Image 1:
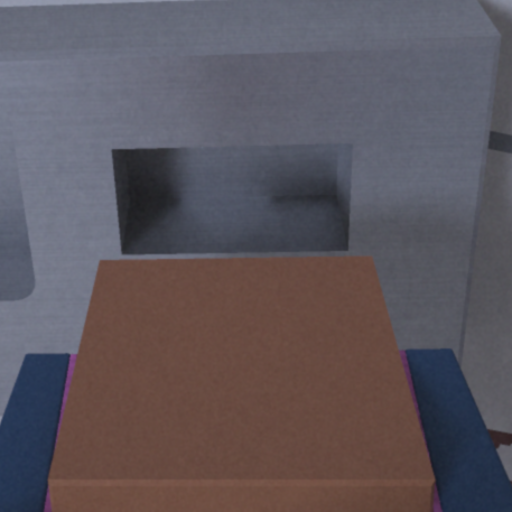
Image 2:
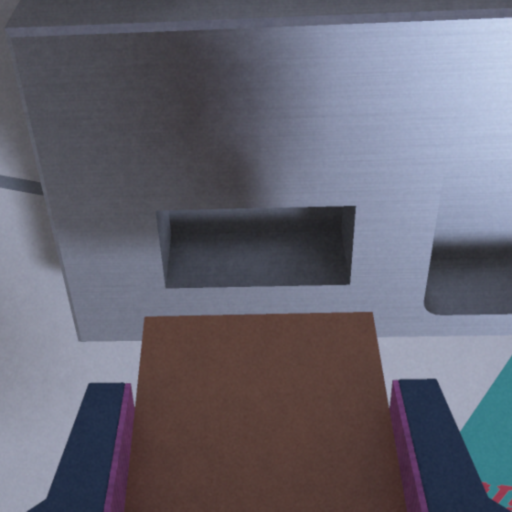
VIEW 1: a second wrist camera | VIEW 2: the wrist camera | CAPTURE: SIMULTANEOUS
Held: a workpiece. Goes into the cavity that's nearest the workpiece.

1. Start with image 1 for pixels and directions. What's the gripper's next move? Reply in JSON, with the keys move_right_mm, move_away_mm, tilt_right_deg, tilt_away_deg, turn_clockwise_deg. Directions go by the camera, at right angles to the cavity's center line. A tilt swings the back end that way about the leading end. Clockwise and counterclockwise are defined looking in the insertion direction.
{"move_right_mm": 0.0, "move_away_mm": -1.4, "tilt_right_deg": 0, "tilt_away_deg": 6, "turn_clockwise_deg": 0}
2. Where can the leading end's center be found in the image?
(236, 316)
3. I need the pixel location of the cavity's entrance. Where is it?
(232, 201)
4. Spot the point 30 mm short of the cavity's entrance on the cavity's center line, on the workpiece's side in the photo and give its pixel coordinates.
(236, 332)
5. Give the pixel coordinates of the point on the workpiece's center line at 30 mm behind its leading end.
(239, 486)
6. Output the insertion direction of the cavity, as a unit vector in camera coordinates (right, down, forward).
[0.04, -0.47, 0.88]
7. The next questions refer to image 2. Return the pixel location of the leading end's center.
(258, 347)
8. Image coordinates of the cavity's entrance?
(256, 249)
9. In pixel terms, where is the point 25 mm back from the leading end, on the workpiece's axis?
(263, 500)
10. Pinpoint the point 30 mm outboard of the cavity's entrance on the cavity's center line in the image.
(259, 376)
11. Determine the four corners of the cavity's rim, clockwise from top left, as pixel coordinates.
(155, 210), (356, 205), (350, 284), (165, 288)
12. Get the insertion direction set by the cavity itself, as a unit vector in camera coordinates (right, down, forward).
[0.03, -0.60, 0.80]
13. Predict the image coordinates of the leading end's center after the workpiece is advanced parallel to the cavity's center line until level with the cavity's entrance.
(255, 243)
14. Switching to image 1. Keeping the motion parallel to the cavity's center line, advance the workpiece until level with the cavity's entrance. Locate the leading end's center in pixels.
(233, 208)
